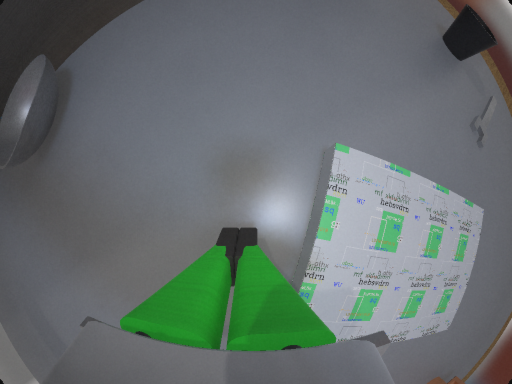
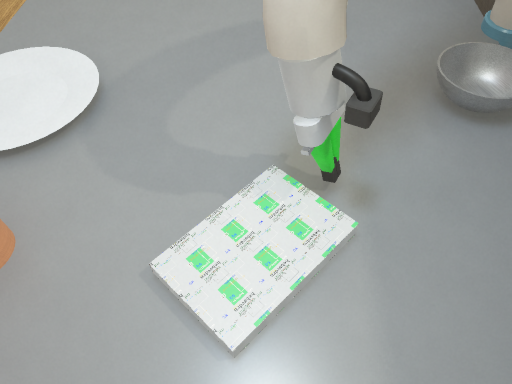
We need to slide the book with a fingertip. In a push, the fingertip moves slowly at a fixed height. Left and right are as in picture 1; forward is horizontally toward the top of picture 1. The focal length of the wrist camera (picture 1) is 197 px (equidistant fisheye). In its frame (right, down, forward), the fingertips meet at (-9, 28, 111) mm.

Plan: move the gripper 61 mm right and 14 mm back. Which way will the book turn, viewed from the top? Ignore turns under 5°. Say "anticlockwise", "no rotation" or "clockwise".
no rotation
